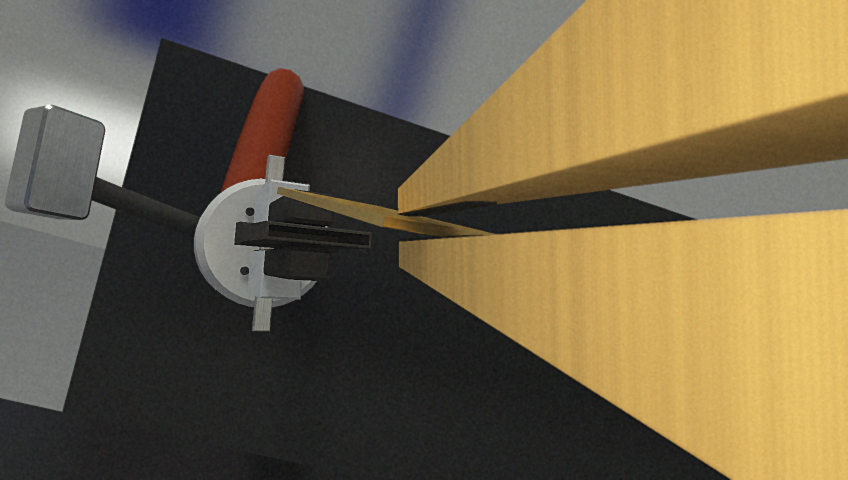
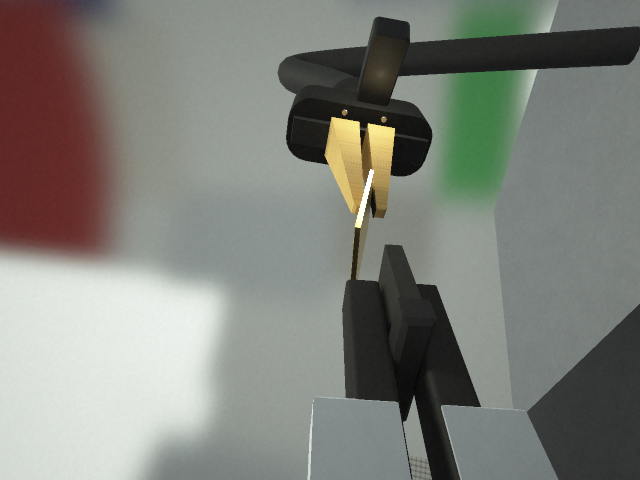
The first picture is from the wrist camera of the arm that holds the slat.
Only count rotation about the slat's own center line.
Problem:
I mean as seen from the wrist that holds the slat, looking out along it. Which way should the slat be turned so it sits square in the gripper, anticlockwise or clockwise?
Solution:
anticlockwise
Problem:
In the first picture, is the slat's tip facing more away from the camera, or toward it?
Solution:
away
